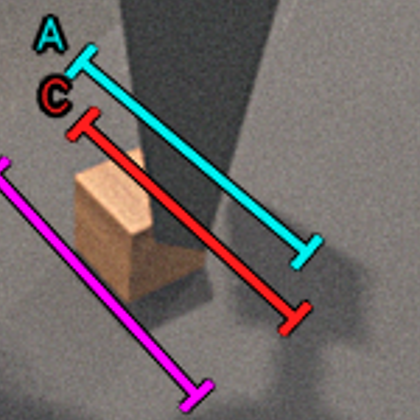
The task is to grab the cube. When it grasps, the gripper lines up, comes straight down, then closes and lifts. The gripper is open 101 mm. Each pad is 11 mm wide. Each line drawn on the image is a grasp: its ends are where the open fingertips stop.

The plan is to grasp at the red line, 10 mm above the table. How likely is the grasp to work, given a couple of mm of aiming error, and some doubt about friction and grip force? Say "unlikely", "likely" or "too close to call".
likely
